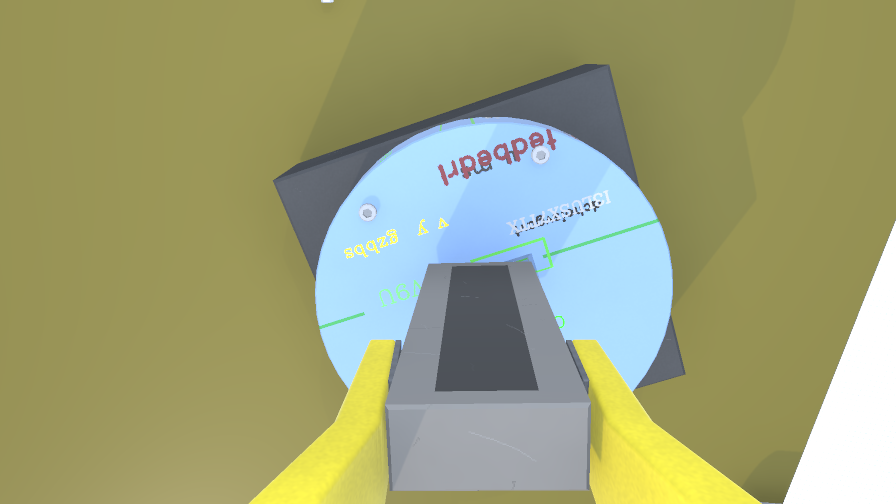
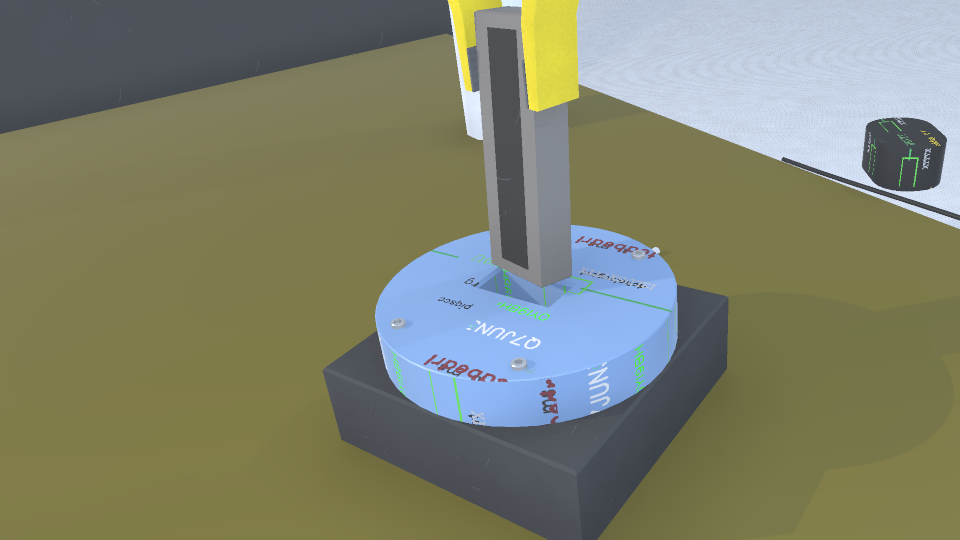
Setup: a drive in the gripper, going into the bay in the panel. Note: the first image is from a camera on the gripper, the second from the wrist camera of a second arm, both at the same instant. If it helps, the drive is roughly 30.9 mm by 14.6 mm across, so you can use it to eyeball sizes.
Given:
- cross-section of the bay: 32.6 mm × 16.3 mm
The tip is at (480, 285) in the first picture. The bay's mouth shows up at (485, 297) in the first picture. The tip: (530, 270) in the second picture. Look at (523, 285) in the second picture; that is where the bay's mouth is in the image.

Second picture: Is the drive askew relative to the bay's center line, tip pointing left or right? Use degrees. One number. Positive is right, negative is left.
-3
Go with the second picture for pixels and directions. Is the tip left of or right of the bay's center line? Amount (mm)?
right, 3.3 mm
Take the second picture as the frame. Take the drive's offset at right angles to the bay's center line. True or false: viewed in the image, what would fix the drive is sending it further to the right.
False
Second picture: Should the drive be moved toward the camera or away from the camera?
toward the camera
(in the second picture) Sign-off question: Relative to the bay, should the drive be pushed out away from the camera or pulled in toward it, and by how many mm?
In toward the camera, 4.7 mm
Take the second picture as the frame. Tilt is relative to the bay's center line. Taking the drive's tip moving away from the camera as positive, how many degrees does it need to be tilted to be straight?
5°
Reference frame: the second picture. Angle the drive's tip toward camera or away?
away
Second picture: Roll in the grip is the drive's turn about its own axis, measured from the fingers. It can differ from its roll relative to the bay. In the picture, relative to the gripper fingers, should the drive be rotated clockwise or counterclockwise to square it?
It should be rotated clockwise.
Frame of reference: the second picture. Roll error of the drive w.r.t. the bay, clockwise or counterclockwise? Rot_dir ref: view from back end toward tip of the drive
clockwise
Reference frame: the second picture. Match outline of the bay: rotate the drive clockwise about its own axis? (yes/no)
no
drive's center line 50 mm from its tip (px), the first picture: (482, 343)
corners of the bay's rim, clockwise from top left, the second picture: (477, 285), (502, 266), (572, 284), (548, 305)
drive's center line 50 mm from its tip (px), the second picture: (524, 142)
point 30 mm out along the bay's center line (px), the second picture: (515, 213)
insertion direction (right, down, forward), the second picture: [0.13, 0.87, 0.47]
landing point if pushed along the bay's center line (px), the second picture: (531, 278)
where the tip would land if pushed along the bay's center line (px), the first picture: (479, 281)
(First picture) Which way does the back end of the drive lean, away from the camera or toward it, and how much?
Toward the camera, 6 degrees.
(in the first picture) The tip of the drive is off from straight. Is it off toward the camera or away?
away
